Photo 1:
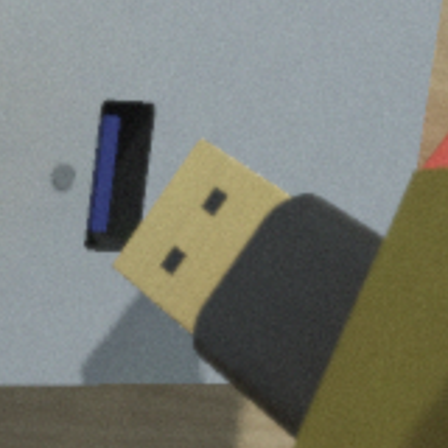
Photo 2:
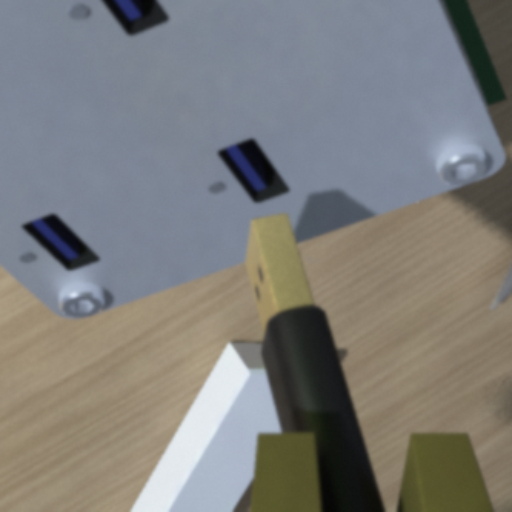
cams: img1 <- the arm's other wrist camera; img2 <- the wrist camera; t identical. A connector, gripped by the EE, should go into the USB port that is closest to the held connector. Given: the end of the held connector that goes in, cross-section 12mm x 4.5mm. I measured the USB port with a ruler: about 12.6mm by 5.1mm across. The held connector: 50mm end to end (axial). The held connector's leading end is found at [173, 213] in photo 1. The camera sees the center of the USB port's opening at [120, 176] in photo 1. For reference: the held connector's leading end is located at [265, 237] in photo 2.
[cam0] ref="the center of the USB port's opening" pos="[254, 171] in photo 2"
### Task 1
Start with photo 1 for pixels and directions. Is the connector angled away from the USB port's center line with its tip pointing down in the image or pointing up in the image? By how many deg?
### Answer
11° up

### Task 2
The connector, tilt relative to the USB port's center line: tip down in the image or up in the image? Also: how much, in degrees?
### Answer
11° up

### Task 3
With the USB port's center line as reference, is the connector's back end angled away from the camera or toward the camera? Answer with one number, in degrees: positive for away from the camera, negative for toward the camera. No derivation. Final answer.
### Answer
5

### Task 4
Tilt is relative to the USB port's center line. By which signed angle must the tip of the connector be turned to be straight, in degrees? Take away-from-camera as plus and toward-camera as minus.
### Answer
+5°

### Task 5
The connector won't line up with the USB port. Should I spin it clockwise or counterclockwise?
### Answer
Spin it 25° counterclockwise.

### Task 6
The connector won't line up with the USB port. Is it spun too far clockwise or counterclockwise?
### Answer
It's spun 25° too far clockwise.

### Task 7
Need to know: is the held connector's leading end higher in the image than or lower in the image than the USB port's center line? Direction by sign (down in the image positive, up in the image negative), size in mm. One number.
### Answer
1

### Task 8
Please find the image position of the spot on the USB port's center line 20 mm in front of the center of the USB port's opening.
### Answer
[261, 226]

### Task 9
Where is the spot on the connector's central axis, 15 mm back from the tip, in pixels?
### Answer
[287, 298]

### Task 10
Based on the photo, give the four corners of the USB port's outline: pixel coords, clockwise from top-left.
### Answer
[101, 99], [156, 102], [138, 252], [83, 251]

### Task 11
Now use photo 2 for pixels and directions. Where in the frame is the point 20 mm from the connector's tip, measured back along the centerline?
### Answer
[310, 396]

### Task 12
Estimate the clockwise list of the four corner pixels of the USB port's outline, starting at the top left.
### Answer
[215, 151], [253, 137], [291, 191], [255, 204]

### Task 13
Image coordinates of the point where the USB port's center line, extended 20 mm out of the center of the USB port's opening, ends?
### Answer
[277, 308]

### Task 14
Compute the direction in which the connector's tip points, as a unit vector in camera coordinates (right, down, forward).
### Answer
[-0.22, -0.81, 0.54]

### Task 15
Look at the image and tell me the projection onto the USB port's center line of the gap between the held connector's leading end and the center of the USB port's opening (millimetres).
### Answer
9

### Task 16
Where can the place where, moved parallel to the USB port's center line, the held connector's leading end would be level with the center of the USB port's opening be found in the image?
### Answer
[255, 178]

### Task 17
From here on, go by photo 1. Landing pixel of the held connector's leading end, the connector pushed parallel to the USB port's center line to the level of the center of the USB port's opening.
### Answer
[114, 191]
